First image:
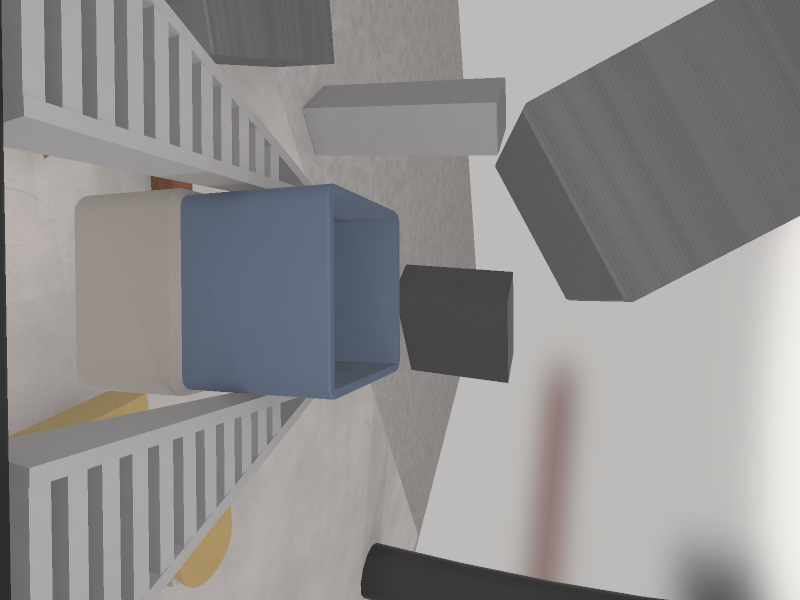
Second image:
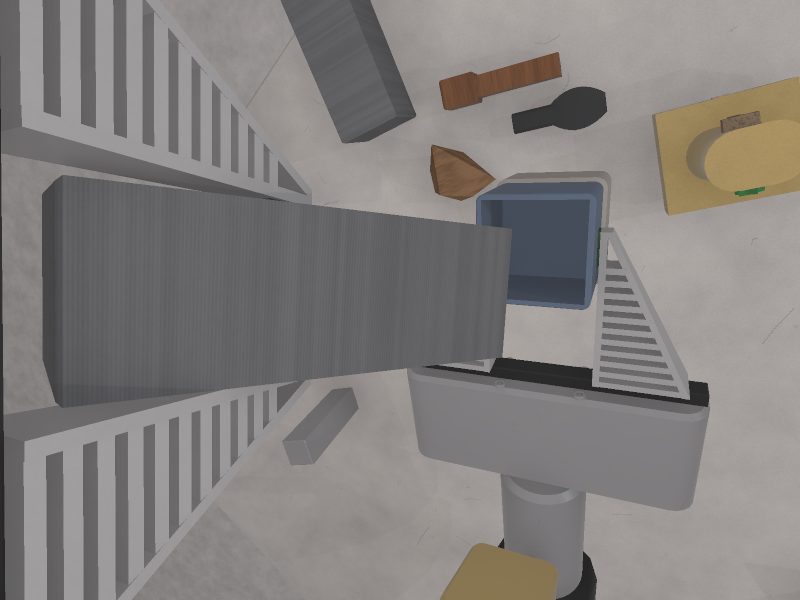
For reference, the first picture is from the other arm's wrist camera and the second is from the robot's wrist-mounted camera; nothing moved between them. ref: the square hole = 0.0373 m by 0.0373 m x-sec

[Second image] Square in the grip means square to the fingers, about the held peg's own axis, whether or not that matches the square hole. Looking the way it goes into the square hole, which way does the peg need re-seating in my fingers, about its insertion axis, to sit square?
Counterclockwise

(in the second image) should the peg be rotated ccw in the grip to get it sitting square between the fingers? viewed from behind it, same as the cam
yes

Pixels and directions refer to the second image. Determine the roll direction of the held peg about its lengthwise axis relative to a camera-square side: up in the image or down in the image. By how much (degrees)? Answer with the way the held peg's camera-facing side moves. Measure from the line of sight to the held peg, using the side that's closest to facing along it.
down, 4.5°

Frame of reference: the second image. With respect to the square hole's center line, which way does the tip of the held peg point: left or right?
right

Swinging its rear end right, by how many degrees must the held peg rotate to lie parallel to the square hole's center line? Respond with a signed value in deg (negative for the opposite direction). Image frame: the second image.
28.8

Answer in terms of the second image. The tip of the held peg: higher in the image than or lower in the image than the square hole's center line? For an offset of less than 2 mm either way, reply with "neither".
lower

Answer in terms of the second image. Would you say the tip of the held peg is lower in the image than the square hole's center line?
yes

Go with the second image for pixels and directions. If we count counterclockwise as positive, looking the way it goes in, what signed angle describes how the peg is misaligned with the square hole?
3.1°

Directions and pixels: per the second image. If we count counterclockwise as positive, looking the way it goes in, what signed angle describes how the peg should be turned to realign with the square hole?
-3.1°

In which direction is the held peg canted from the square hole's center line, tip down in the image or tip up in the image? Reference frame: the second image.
down

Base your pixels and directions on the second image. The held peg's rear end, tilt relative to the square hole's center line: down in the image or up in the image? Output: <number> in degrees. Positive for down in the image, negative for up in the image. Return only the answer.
-11.8
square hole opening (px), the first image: (370, 291)
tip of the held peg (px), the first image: (548, 221)
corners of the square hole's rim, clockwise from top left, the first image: (333, 193), (397, 219), (397, 363), (334, 389)
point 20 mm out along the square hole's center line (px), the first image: (458, 291)
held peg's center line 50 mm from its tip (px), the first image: (784, 95)
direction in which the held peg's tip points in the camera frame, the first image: [-0.88, 0.47, 0.05]
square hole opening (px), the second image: (532, 252)
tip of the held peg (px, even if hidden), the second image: (463, 288)
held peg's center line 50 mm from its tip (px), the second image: (319, 287)
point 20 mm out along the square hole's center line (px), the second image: (520, 266)
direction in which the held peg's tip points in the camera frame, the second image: [0.79, -0.01, 0.61]
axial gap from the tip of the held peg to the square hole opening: 38.3 mm
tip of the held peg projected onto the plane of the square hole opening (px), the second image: (494, 257)
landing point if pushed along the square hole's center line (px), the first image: (365, 229)
